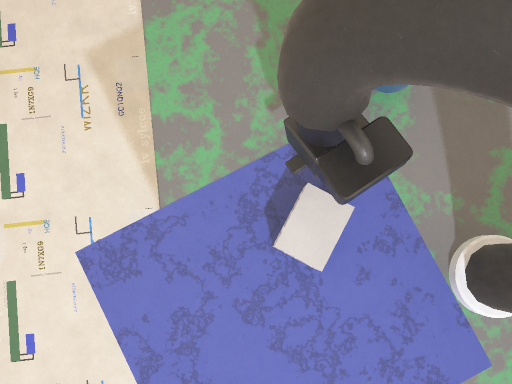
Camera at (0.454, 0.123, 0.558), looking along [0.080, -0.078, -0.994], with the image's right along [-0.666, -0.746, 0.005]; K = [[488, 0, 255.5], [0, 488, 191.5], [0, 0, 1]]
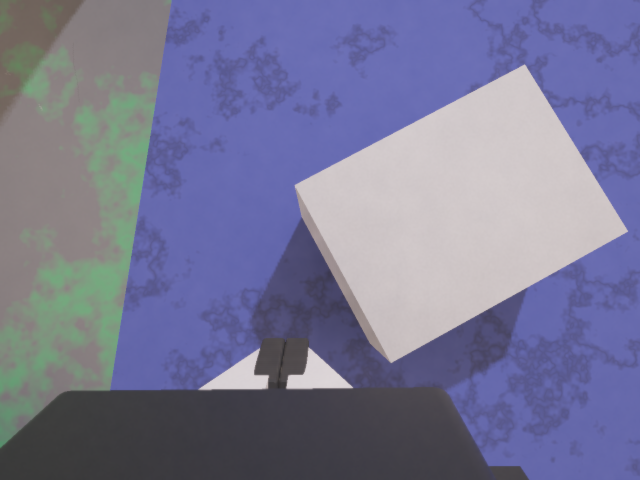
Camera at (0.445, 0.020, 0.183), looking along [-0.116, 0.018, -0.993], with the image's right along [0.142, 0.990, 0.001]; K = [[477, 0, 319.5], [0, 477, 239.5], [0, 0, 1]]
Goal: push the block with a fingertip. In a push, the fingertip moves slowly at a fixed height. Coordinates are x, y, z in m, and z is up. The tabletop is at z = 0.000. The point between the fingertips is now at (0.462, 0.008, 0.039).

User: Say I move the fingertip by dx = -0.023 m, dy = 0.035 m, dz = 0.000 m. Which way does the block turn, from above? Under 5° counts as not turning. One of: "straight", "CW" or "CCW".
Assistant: straight
